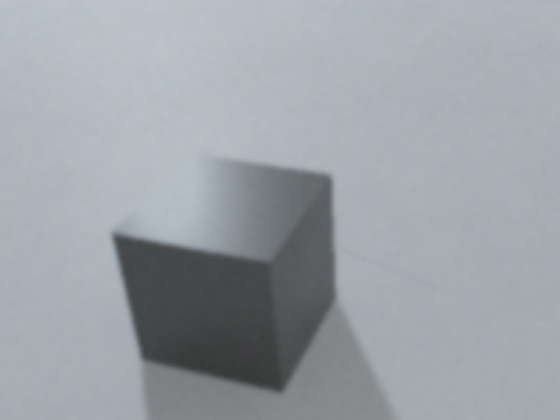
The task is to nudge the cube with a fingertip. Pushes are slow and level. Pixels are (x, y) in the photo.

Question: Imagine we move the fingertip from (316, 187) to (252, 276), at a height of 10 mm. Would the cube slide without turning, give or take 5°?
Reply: Yes
